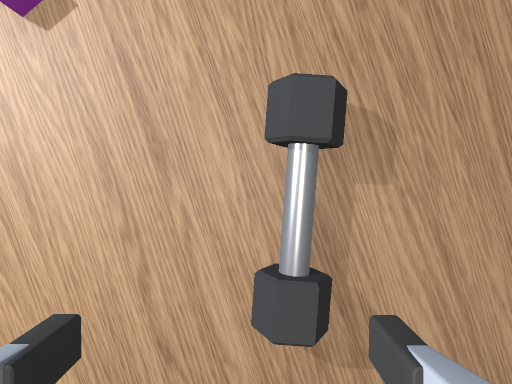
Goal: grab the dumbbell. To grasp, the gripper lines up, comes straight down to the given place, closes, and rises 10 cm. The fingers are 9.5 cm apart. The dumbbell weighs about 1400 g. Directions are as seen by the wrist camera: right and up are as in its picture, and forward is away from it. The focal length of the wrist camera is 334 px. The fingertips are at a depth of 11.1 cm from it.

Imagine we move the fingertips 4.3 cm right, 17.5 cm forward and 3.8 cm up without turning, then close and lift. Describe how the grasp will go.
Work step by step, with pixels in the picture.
Open fingertips: (239, 203) and (350, 204)
Their height above the table: 0.3 cm
Way in: clear.
The fingers overlap it by 3.6 cm from their tips.
Width at the pads: 2.4 cm
Once gripped, the pads press on it head-on.
Weight: about 1400 g
Center of mass: (298, 209), 0.3 cm horizontally from the middle of where it's gripped
The pads can hold that.
Answer: It's held firmly, and lifts cleanly.

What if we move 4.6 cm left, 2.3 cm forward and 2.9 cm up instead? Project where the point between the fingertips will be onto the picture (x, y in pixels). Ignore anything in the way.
(116, 240)

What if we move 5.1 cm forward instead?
(234, 291)
